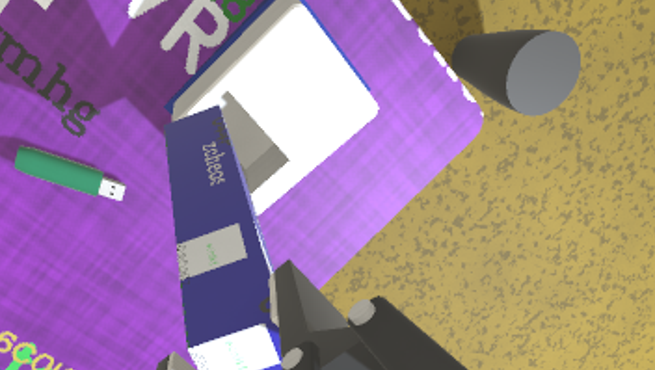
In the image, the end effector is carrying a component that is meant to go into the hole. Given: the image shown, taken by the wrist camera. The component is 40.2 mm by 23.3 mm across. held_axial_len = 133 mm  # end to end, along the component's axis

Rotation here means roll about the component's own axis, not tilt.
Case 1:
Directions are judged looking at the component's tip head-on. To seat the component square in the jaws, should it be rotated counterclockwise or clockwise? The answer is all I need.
Clockwise

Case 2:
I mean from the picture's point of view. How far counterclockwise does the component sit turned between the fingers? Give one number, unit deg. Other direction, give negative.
-24

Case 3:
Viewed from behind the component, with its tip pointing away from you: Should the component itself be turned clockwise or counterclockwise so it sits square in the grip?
Counterclockwise
